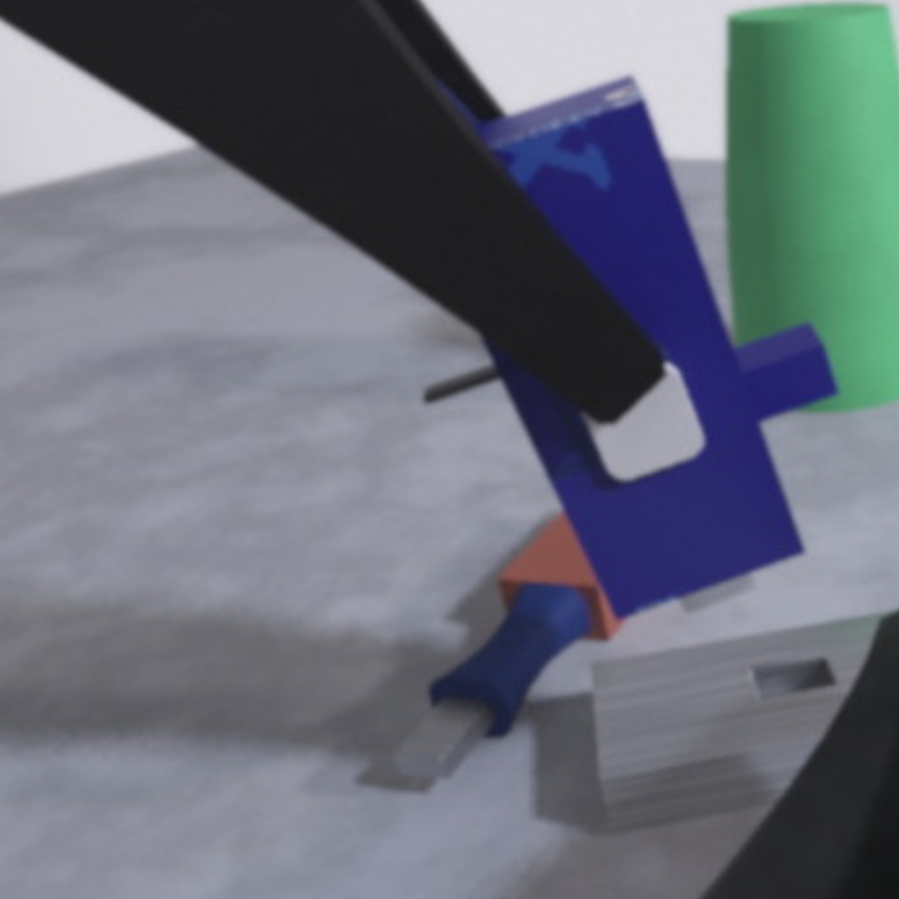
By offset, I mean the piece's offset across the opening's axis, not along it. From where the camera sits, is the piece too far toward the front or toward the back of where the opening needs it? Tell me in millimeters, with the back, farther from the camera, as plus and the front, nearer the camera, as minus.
-6 mm

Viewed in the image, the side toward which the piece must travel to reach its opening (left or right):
Right

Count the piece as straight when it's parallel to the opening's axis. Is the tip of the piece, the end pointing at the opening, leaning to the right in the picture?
Yes

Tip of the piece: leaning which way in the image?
Right

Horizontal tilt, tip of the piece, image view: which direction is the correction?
Left
